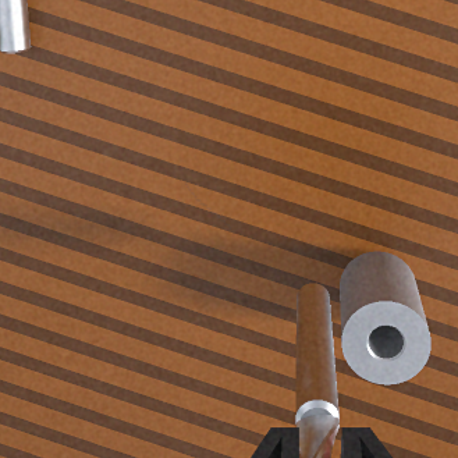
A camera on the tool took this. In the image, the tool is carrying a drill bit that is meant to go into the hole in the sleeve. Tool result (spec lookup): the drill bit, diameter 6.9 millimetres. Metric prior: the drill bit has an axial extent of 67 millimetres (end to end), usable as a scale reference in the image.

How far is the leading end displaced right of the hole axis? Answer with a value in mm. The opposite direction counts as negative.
-14.7
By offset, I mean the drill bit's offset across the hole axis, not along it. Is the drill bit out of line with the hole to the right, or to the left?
left
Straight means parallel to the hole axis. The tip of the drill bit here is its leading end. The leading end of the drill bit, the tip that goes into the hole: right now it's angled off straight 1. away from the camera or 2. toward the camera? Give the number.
2
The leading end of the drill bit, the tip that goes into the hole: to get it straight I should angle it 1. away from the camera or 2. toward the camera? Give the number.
1
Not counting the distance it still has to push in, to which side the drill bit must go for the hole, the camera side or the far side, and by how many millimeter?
To the far side, 11.1 mm.
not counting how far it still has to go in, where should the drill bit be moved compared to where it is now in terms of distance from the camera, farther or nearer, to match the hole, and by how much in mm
farther, 11.1 mm
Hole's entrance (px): (386, 343)
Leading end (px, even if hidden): (312, 296)
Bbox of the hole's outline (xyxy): [368, 326, 403, 359]
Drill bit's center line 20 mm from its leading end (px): (315, 371)
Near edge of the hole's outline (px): (385, 326)
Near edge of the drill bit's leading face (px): (312, 284)
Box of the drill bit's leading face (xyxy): [299, 284, 326, 308]
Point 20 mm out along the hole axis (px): (397, 422)
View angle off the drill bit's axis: 36 degrees
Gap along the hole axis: 0.4 mm
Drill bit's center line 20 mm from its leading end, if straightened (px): (309, 365)
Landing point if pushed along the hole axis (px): (313, 295)
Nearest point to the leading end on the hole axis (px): (386, 344)
